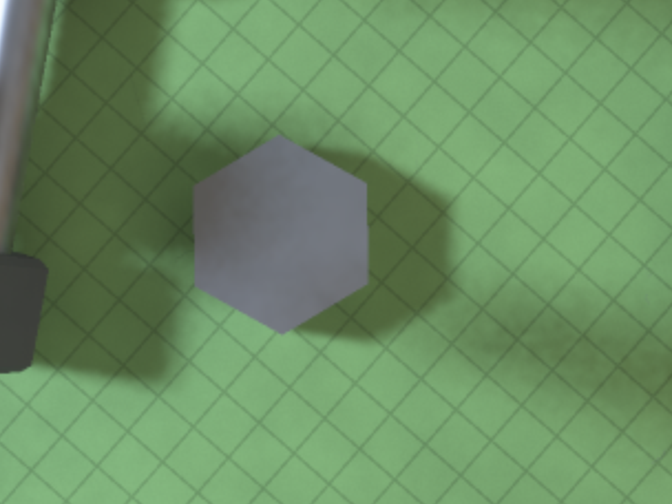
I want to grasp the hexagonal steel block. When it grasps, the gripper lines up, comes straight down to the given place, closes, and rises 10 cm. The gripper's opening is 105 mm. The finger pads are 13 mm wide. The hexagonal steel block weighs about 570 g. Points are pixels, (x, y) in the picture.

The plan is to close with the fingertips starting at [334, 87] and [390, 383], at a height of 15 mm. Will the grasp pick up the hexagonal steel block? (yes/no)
no
